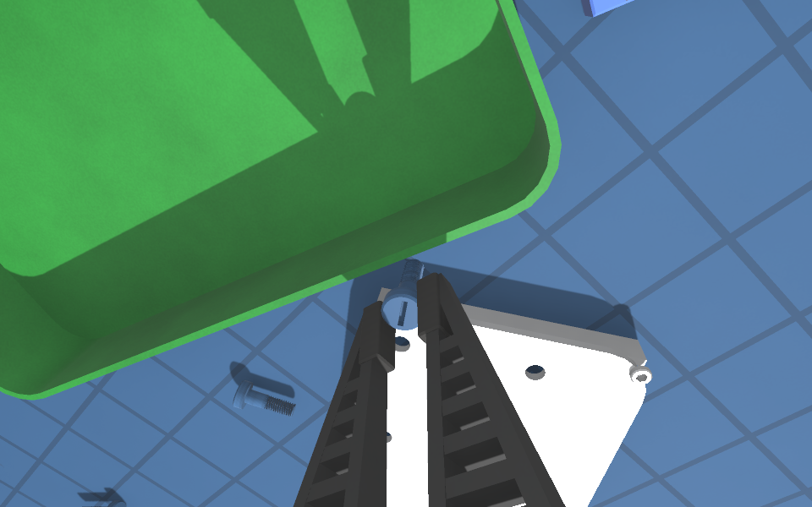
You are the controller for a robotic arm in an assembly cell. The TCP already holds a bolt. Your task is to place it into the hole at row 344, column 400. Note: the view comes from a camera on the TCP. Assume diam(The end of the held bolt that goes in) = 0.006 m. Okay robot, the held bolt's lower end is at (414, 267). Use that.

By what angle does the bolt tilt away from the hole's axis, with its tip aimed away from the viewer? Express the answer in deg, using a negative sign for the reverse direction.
0.0
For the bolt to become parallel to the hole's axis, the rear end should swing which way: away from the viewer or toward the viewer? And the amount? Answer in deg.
0.0°
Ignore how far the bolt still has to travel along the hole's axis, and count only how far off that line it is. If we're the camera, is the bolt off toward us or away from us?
toward us
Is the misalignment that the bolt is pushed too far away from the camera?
No
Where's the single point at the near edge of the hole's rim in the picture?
(402, 336)
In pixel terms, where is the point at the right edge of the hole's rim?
(410, 346)
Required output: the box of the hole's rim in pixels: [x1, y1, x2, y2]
[390, 336, 410, 352]
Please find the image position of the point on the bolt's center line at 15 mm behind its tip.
(407, 293)
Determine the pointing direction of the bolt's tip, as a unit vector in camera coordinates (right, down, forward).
[0.14, -0.46, 0.88]
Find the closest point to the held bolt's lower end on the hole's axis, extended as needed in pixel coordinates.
(397, 358)
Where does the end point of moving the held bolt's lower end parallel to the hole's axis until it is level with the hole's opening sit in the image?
(417, 255)
